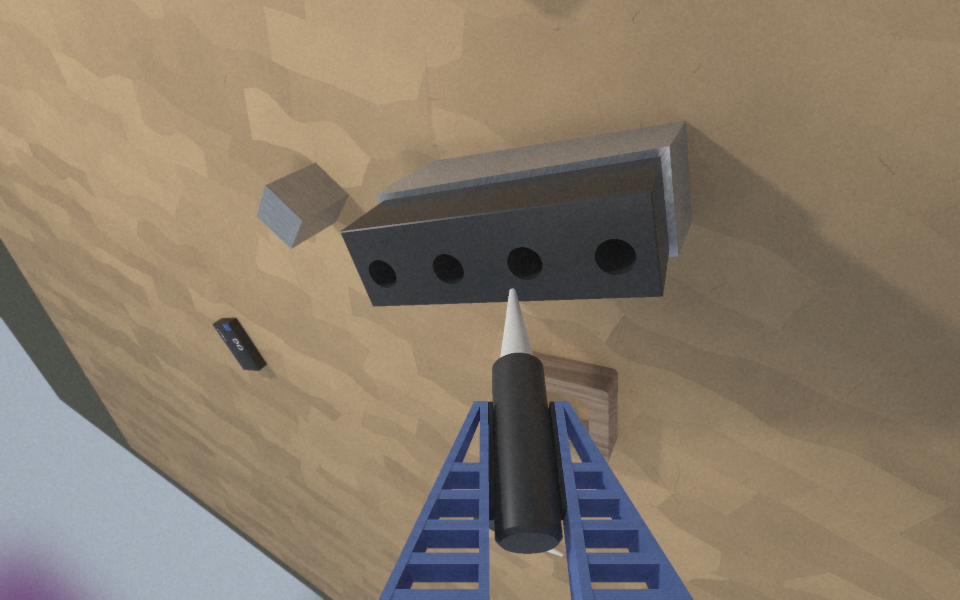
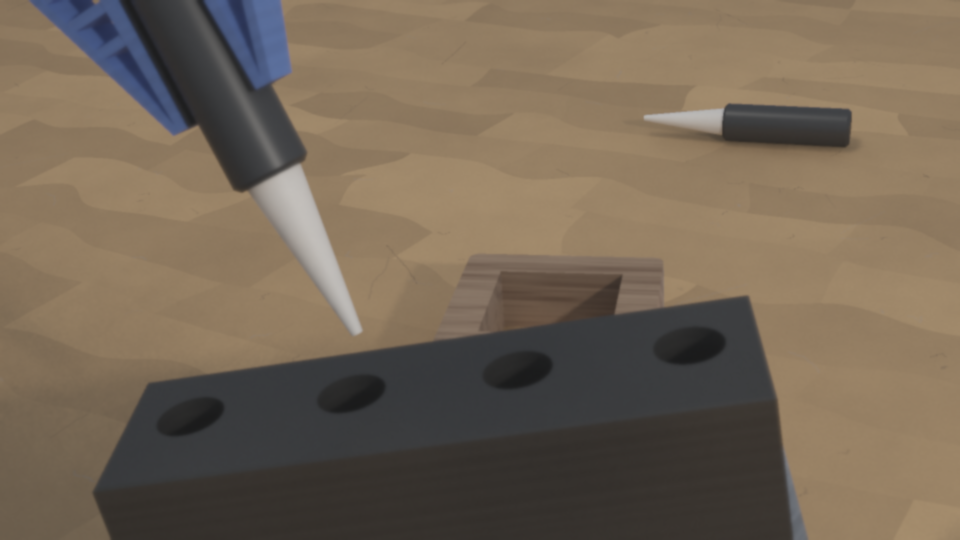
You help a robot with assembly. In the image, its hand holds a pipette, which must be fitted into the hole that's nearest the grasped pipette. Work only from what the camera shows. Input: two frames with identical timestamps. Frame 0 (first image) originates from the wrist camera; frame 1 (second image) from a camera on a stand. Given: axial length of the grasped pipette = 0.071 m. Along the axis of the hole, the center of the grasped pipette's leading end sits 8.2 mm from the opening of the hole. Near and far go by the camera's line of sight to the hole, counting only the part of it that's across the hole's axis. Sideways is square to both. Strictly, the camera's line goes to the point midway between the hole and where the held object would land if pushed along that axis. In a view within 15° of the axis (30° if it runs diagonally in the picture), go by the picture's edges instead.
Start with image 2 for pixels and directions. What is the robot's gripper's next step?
Tilt the pipette's rear end 12.6 degrees right and 19.5 degrees closer to the camera, pivoting on its tip. Move the pipette 0.3 cm left and 0.4 cm closer to the camera. Then guide it straight in.
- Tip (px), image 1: (512, 290)
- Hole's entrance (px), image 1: (524, 263)
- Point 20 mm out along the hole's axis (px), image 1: (503, 298)
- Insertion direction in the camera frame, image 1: [0.36, -0.53, 0.77]
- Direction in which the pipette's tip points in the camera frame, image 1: [0.00, -0.69, 0.72]
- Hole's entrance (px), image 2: (351, 393)
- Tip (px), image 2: (357, 333)
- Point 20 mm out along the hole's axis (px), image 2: (321, 284)
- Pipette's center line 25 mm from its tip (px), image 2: (283, 195)
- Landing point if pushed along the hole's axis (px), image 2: (368, 376)
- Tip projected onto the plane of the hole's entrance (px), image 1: (520, 277)
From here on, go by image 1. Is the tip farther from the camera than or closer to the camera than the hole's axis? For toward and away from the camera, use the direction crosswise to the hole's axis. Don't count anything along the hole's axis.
Farther
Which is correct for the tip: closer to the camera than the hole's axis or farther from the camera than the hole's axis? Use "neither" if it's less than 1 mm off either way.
Farther
